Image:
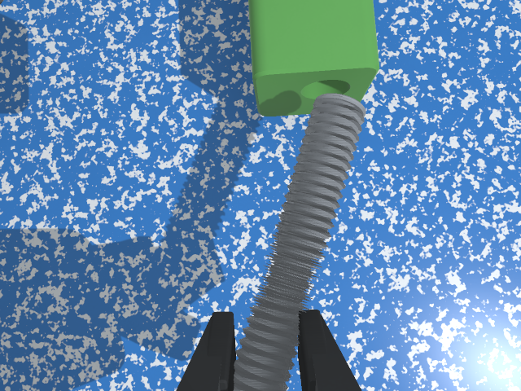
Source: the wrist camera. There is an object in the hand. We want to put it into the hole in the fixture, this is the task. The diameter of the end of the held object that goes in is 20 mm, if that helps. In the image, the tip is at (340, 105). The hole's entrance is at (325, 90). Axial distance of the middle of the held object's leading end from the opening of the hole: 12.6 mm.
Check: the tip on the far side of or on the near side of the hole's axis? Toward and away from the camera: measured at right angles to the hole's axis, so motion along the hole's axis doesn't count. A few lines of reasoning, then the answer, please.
Tip at (340, 105), hole at (325, 90)
Gap along the axis ≈ 12.6 mm
Pushed straight in, it lands at (337, 73)
Its miss has a component of 14.8 px to the near side
Scale that way ≈ 1.0 px/mm
Offset = 14.8 / 1.0 = 14.8 mm
=> Near side
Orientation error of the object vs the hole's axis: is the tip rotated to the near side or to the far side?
Far side
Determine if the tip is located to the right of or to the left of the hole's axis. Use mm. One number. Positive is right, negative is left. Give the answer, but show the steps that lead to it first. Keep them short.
Tip at (340, 105), hole at (325, 90)
Gap along the axis ≈ 12.6 mm
Pushed straight in, it lands at (337, 73)
Its miss has a component of 13.7 px right
Scale that way ≈ 2.6 px/mm
Offset = 13.7 / 2.6 = 5.3 mm
=> 5.3
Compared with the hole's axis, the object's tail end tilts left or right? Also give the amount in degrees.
Left, 20 degrees
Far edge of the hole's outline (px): (326, 98)
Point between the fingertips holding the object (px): (266, 334)
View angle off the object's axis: 64 degrees
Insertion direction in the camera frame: [-0.05, -0.99, 0.12]
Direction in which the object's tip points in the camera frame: [0.30, -0.94, 0.18]
